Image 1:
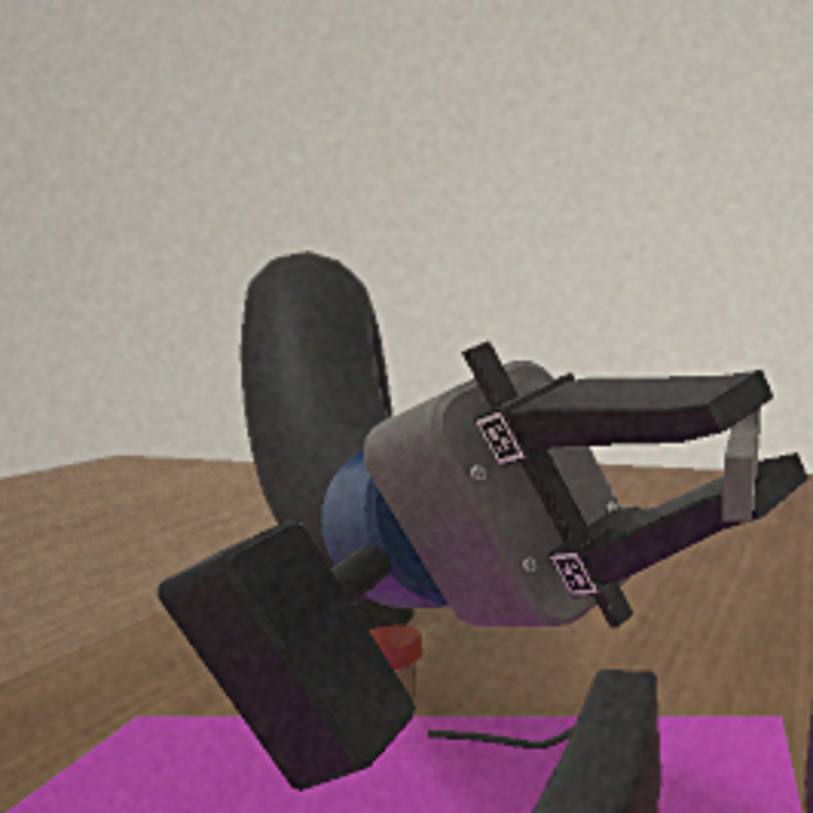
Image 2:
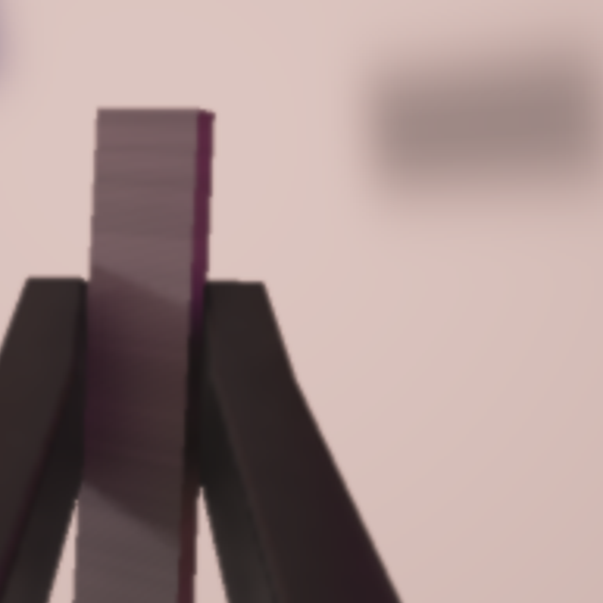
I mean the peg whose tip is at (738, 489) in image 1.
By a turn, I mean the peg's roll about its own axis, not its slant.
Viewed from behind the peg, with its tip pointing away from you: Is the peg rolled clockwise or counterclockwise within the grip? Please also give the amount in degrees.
Counterclockwise, 25°

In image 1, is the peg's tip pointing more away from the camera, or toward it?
Toward
